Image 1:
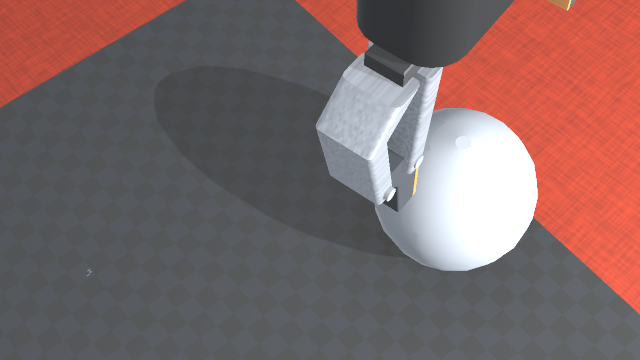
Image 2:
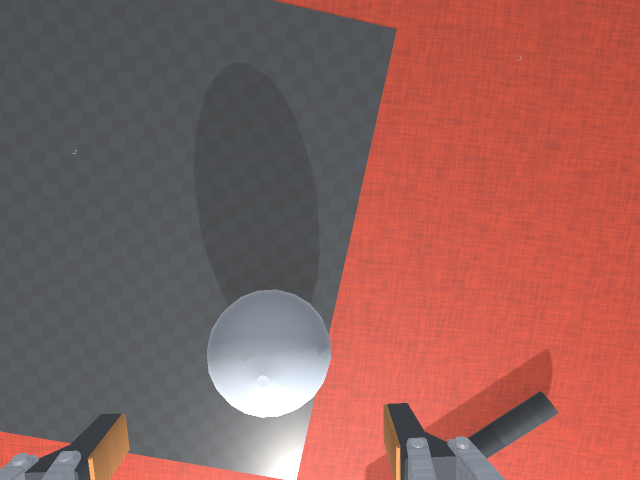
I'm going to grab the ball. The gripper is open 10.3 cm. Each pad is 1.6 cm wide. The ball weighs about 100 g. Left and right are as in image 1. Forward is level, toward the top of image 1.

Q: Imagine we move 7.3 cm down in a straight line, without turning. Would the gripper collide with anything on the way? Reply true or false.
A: false
